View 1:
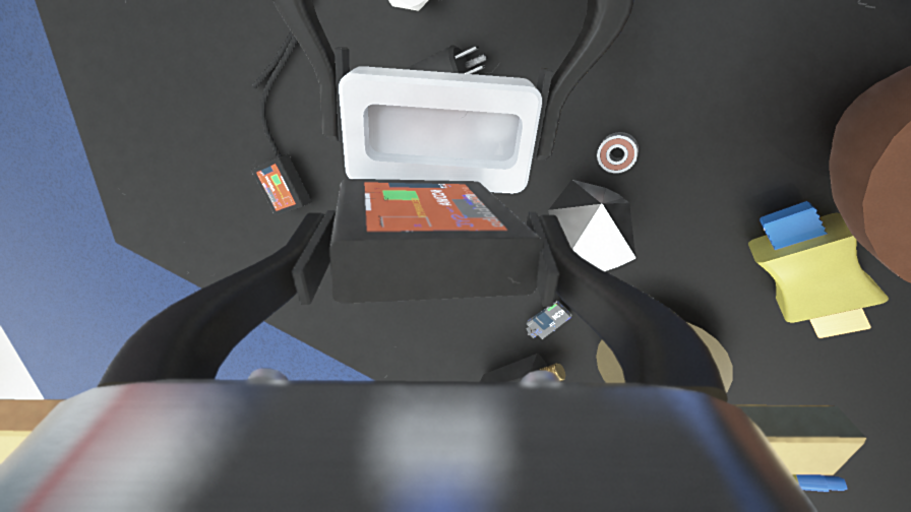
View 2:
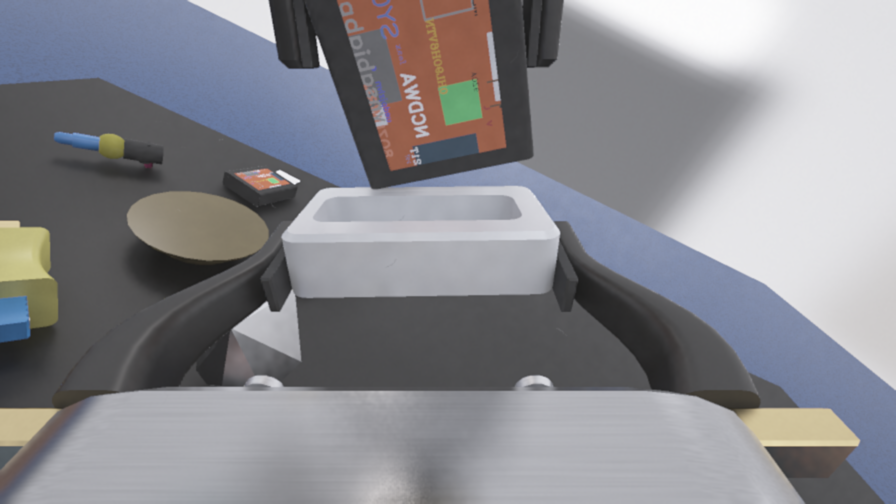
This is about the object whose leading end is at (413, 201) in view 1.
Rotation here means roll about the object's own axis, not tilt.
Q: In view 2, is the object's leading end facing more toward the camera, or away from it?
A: away
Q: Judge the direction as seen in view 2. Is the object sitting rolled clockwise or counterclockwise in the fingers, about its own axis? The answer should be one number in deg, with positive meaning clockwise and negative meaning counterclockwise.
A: 4
